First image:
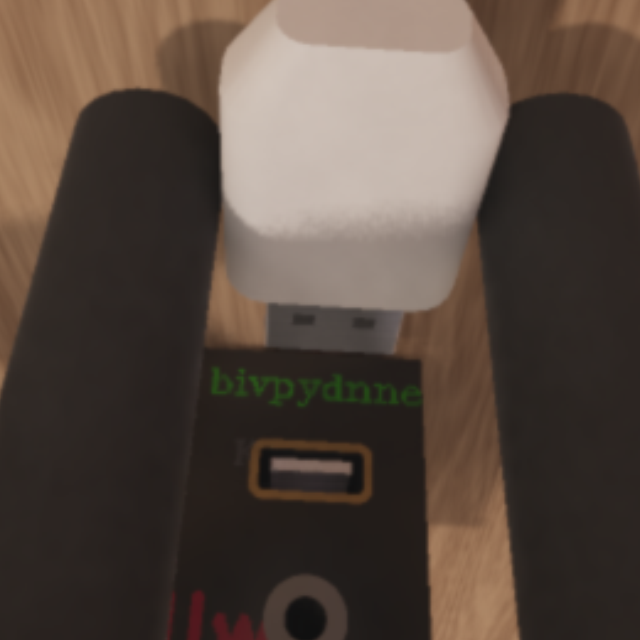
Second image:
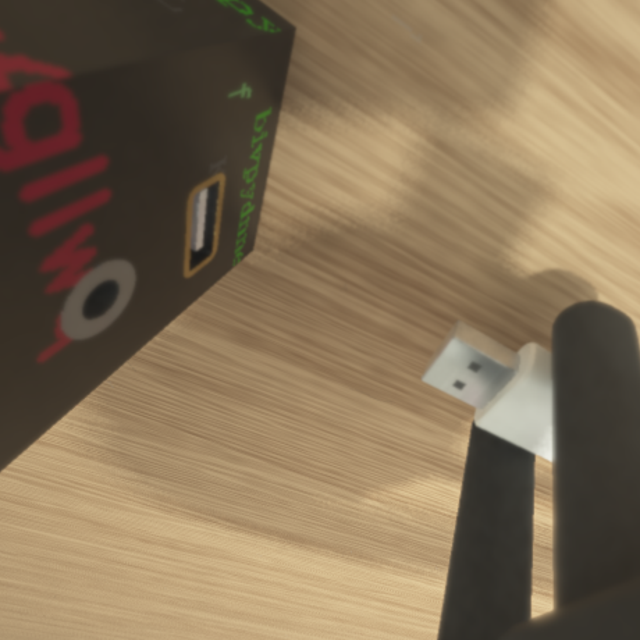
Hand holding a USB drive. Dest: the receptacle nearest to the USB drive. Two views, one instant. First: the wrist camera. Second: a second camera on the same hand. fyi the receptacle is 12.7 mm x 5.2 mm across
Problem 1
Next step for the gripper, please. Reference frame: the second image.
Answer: It's lined up and straight, so push it straight in.
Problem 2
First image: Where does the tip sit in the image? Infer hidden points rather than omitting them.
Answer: [329, 330]
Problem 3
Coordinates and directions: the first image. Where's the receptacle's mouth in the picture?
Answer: [311, 470]
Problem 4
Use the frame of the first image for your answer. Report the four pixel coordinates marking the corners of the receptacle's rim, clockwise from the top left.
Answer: [259, 446], [363, 452], [363, 495], [256, 489]
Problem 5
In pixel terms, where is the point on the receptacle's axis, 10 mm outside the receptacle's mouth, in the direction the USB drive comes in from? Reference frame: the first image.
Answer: [315, 437]
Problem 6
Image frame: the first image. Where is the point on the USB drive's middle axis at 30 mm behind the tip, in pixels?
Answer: [359, 120]
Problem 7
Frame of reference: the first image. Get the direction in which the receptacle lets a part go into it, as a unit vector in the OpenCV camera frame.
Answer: [-0.05, 0.63, 0.78]
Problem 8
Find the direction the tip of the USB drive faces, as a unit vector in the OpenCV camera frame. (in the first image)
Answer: [-0.06, 0.62, 0.78]
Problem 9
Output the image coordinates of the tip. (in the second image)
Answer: [438, 350]
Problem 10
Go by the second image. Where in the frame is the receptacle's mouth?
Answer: [203, 227]
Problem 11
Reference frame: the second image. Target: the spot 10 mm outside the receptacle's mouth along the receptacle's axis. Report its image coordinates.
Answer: [283, 269]
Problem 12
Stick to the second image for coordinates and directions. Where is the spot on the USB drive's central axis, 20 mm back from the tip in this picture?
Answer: [538, 403]
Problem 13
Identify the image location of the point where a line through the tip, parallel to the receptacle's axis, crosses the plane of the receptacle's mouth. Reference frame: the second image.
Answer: [205, 226]
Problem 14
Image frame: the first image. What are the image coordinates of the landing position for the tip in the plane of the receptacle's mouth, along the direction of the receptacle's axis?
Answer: [311, 467]
